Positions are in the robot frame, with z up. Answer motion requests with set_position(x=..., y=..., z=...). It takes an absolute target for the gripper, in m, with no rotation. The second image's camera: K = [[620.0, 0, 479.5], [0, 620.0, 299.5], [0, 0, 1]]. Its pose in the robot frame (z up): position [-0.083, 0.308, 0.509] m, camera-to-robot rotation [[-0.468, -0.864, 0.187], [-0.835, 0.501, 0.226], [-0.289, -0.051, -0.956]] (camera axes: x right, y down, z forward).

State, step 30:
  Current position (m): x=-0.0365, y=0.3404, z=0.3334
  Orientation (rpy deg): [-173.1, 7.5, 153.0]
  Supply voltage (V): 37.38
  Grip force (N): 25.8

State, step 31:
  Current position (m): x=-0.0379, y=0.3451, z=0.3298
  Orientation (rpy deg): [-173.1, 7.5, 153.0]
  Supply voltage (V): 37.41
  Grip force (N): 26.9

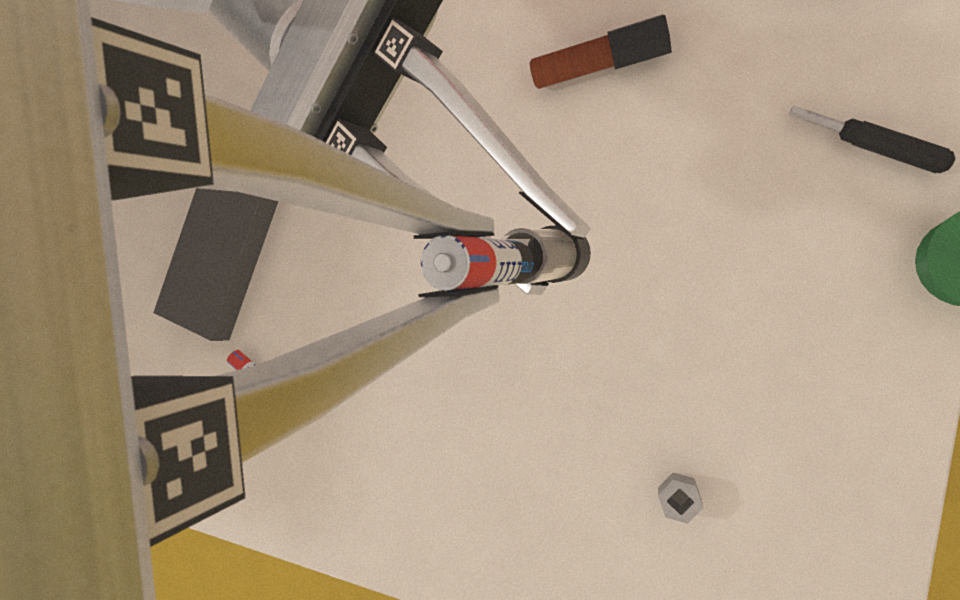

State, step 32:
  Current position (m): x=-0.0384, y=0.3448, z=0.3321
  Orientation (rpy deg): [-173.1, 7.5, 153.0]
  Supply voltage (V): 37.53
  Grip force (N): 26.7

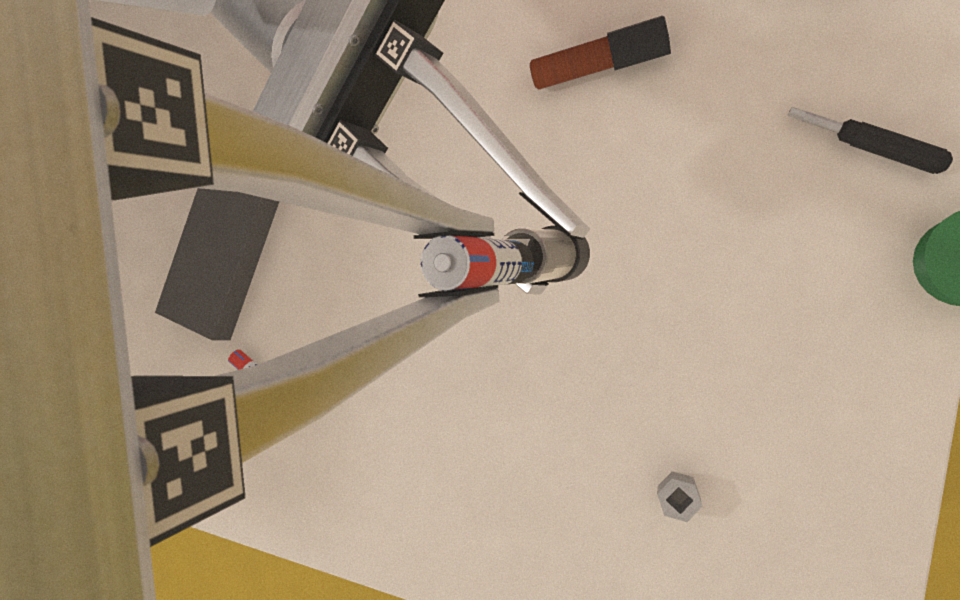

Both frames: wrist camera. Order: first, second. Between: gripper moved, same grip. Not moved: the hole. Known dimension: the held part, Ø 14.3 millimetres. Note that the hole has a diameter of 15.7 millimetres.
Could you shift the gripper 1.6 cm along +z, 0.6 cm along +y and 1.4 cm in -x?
set_position(x=-0.0524, y=0.3508, z=0.3481)
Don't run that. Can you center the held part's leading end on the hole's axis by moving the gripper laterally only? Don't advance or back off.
set_position(x=-0.0376, y=0.3426, z=0.3326)
